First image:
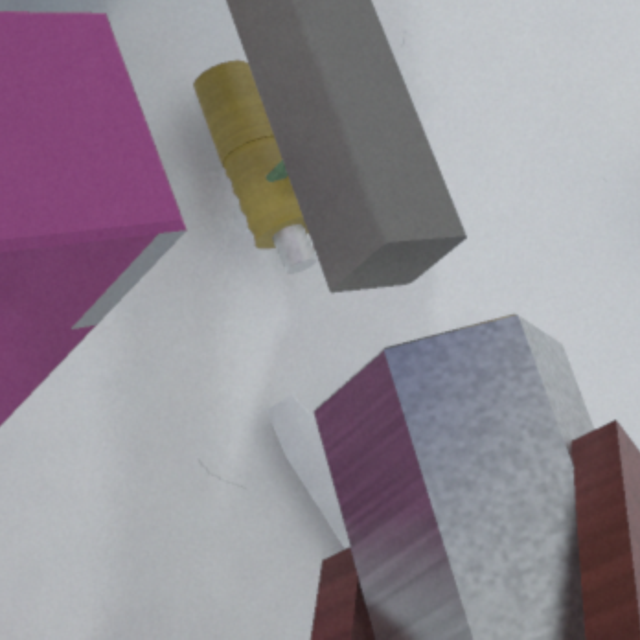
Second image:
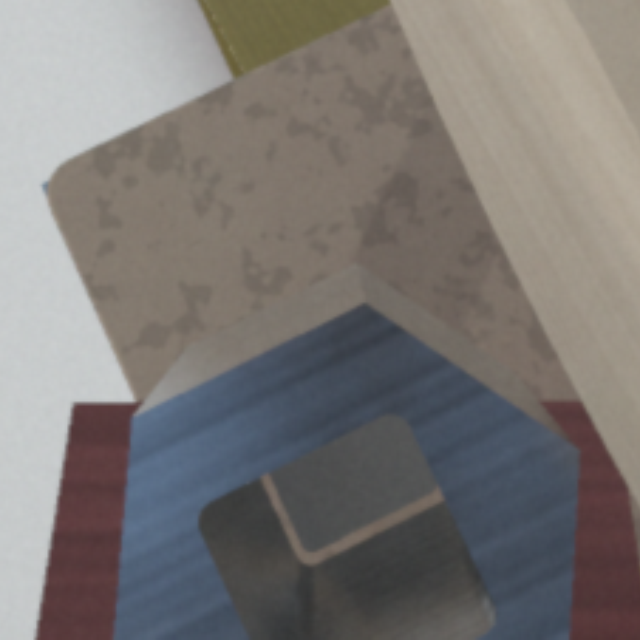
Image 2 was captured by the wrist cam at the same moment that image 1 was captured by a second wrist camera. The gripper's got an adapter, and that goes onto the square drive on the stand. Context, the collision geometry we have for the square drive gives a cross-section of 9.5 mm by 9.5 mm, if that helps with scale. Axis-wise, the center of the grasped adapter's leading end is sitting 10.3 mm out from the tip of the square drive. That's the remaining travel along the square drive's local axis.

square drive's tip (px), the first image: (398, 264)
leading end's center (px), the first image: (440, 373)
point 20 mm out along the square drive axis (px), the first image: (481, 482)
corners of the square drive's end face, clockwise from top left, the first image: (326, 293), (386, 242), (470, 235), (410, 284)
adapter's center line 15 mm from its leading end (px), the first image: (496, 546)
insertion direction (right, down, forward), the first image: [-0.37, -0.86, 0.36]
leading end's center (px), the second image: (343, 453)
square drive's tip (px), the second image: (341, 451)
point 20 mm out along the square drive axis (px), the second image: (341, 460)
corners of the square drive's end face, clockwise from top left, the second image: (241, 415), (376, 348), (442, 487), (306, 556)
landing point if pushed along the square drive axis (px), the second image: (343, 449)
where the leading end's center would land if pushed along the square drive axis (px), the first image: (398, 265)
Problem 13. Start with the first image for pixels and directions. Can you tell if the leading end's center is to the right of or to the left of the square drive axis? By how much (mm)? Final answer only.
0 mm
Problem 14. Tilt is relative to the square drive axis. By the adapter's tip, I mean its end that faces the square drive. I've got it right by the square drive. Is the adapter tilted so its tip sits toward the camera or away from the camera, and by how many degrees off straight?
Tip away from the camera, 6°
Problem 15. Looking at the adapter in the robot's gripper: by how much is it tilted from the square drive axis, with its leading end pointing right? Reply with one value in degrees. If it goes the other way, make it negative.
+3
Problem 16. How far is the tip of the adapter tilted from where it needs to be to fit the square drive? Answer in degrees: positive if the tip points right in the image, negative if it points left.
+3°
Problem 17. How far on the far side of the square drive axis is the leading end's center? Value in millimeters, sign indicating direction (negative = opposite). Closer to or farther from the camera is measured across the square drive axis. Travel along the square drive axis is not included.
0
